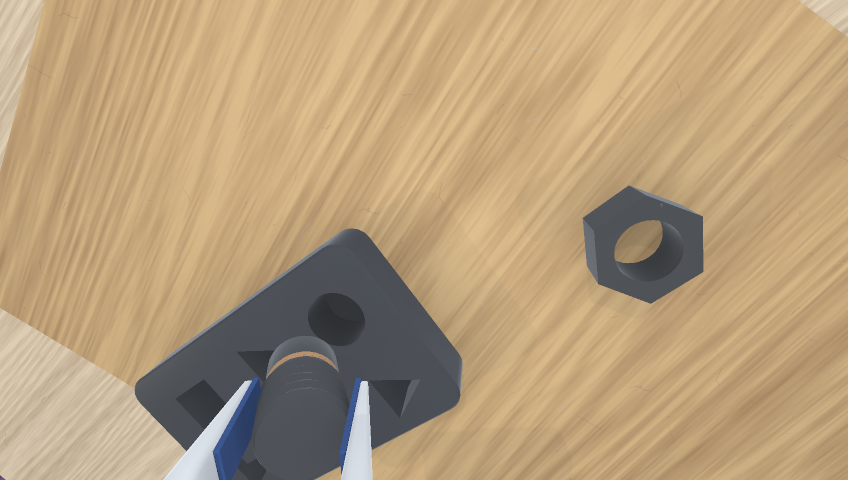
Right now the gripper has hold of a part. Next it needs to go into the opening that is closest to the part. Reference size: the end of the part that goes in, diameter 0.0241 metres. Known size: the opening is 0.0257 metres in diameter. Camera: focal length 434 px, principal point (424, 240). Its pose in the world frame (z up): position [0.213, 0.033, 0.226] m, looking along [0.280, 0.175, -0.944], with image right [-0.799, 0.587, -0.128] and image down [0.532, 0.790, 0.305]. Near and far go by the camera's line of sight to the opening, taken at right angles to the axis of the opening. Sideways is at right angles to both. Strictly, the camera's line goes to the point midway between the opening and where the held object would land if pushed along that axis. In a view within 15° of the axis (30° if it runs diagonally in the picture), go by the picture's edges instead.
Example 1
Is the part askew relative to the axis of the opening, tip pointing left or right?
left
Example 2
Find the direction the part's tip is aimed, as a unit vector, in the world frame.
[0.39, -0.12, -0.91]
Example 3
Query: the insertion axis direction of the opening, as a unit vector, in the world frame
[0.00, 0.00, -1.00]
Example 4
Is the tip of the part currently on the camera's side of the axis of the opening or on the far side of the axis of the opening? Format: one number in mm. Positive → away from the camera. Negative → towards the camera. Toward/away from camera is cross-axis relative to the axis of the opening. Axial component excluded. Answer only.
2.2
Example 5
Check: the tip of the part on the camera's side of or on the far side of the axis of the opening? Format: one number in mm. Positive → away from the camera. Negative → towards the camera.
2.2
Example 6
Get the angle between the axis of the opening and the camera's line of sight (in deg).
34°
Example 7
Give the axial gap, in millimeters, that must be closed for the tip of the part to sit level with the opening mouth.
32.6 mm
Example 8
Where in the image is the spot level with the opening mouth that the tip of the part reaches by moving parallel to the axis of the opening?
(332, 322)
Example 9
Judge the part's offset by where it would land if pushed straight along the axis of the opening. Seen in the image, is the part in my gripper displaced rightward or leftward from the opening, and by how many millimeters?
Leftward, 0.8 mm
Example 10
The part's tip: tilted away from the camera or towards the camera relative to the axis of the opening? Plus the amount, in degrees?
away, 20°
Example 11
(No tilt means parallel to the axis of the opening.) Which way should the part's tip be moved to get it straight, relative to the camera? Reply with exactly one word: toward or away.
toward
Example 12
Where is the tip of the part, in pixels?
(303, 366)
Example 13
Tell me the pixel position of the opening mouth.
(336, 320)
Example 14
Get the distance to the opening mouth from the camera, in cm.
19.5 cm
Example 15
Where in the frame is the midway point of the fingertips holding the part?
(309, 394)
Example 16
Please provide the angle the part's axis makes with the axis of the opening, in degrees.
24°
